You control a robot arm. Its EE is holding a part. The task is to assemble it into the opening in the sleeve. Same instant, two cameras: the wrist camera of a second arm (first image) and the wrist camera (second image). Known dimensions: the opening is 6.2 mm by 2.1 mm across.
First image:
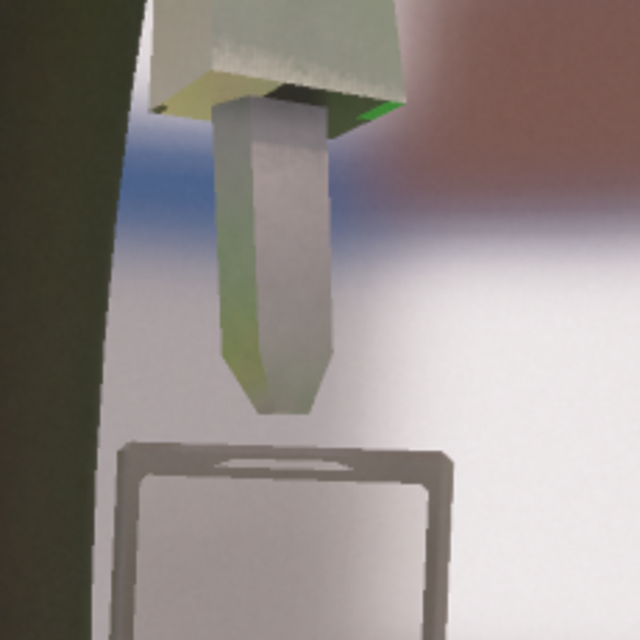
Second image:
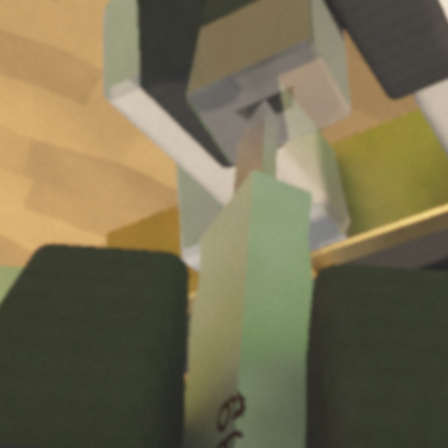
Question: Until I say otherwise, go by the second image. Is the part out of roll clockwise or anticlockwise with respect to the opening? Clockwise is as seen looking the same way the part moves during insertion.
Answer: anticlockwise
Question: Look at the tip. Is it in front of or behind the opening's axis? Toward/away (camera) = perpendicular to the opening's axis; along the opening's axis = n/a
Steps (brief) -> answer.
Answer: The second image: tip at (261, 110), opening at (268, 107)
The first image: tip at (287, 414), opening at (283, 464)
Let g be the gap along the axis, d the offset away from the second image's camera, and s the offset to the right in the second image
s ≈ -0.6 mm
In the second image it looks 0.3 mm out along the axis: 0.54 g + 0.84 d + 0.01 s = 0.3
In the first image it looks 2.1 mm out along the axis: 0.99 g + 0.14 d + 0.09 s = 2.1
Solving: g = 2.3 mm, d = -1.1 mm
So: in front
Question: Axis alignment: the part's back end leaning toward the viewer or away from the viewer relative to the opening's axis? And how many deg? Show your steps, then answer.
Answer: Tip at (261, 110)
30 mm back along its center line: (240, 422)
If it were straight, that would be at (242, 381)
The difference has a component of 46.5 px away from the viewer
At about 9.88 px/mm, that's 46.5 / 9.88 = 4.7 mm
Its back end leans asin(4.7 / 30) = 9° that way, so its tip points toward the viewer
So: 9° away
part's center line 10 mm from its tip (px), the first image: (279, 172)
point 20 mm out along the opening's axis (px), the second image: (259, 255)
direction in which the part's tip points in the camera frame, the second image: [0.10, -0.73, 0.68]
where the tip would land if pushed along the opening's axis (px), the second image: (262, 96)
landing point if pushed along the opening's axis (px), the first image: (285, 469)
